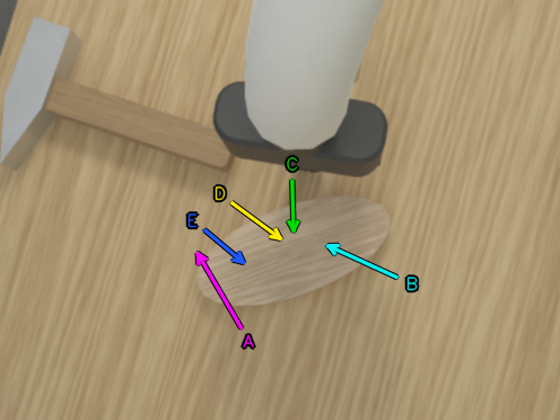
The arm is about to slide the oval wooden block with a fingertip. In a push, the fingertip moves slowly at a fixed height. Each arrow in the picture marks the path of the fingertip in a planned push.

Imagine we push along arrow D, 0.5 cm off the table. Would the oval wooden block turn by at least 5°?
No.
